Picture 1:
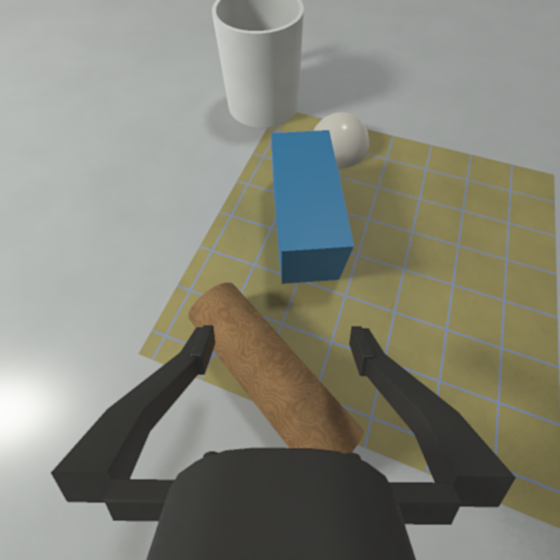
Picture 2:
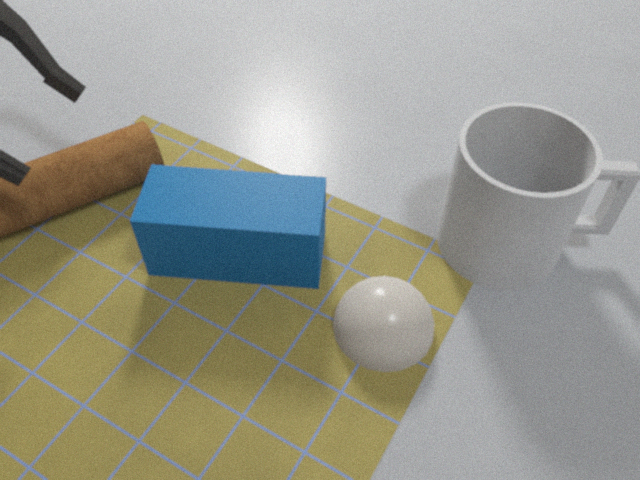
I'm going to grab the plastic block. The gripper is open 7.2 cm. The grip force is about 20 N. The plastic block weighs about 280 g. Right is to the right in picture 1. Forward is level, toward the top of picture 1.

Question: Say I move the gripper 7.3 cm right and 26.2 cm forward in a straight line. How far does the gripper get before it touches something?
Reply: All the way
